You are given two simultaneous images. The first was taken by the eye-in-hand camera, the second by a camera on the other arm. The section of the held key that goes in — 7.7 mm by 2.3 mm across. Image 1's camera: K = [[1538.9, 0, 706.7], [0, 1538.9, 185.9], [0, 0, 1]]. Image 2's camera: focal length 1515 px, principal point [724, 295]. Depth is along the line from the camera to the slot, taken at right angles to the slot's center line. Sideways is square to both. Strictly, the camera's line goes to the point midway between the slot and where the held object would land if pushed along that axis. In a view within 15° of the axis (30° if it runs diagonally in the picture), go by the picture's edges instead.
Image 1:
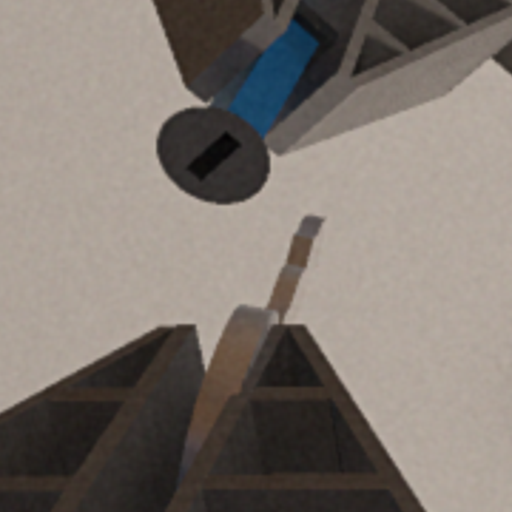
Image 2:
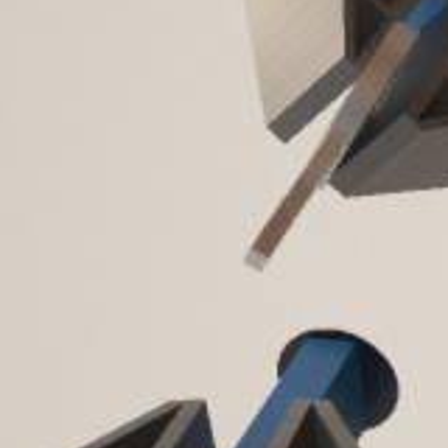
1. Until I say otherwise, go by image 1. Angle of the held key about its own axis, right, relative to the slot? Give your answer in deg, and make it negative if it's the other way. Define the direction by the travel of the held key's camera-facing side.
-34

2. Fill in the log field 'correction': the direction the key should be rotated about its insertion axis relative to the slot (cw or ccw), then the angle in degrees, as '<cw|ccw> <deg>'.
cw 34

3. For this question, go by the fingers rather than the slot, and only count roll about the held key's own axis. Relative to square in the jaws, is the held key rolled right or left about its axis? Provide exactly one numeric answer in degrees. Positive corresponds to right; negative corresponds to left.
15

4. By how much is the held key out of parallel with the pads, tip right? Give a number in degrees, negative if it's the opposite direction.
0

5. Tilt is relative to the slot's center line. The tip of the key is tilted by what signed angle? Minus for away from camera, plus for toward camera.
-3°

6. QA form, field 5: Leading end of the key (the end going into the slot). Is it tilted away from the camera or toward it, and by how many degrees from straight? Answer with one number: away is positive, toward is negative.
3°

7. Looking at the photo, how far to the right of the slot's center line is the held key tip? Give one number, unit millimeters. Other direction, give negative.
14

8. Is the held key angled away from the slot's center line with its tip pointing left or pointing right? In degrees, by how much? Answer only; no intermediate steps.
1° left

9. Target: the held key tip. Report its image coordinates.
[315, 224]

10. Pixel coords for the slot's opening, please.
[213, 156]

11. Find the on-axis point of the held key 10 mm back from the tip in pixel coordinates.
[295, 272]

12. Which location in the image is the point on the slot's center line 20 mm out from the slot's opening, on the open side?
[155, 249]

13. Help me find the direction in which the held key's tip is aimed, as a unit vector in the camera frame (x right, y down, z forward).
[0.00, -0.50, 0.87]

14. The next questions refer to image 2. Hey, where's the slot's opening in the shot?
[338, 381]

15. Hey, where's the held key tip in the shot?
[255, 259]

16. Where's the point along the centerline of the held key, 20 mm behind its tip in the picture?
[314, 172]

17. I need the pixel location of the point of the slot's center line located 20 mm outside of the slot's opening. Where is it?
[394, 288]

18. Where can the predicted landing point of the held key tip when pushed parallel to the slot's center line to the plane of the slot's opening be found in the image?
[220, 305]

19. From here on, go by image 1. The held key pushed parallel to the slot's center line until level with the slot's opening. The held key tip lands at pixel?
[336, 179]

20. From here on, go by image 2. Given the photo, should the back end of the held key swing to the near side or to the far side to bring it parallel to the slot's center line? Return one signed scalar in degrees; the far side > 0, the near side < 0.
2

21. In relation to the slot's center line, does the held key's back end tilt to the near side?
Yes
